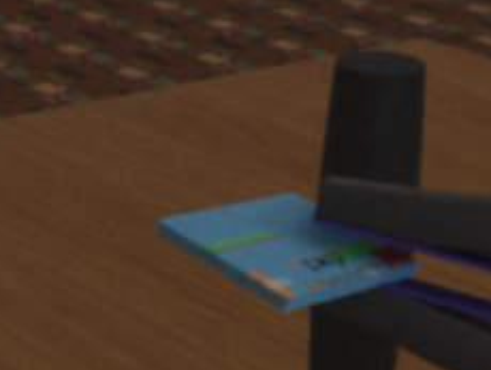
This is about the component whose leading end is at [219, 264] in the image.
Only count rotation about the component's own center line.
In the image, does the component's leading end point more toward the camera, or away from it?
toward
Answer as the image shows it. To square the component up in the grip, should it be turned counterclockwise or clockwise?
counterclockwise
